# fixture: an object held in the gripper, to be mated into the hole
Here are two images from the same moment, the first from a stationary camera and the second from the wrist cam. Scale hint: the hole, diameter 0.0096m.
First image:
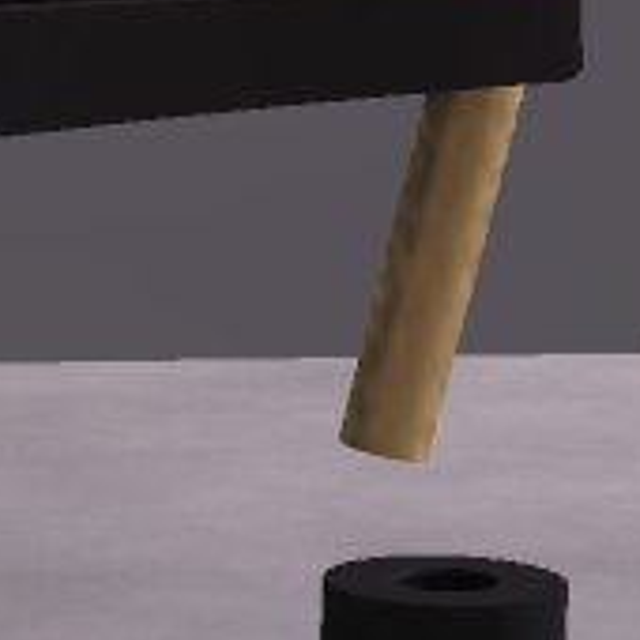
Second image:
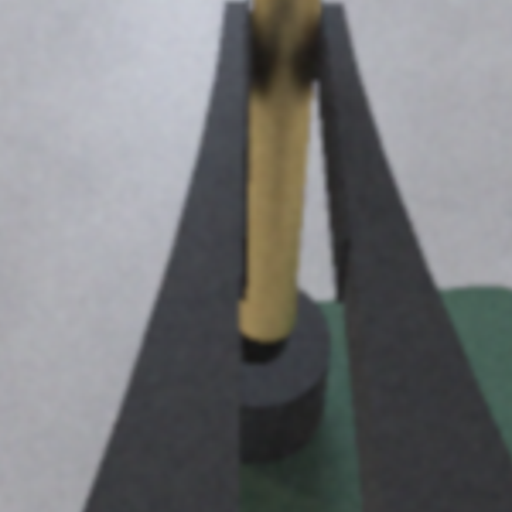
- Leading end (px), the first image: (382, 450)
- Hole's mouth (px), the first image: (445, 579)
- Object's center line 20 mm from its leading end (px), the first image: (437, 237)
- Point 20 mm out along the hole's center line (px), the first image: (453, 366)
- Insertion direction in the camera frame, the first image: [-0.01, 0.97, 0.24]
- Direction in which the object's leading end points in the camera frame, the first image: [-0.22, 0.95, 0.24]
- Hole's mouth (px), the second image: (256, 334)
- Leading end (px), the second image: (265, 317)
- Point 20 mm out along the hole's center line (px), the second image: (259, 240)
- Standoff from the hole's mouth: 12.5 mm
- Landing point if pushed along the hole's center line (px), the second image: (262, 375)
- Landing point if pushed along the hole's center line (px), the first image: (378, 583)
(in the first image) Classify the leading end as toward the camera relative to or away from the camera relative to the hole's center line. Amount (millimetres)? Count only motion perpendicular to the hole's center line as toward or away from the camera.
2.6 mm toward
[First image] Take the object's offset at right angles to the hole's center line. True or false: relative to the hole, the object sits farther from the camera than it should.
False
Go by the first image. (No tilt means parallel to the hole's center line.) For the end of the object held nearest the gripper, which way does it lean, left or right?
right
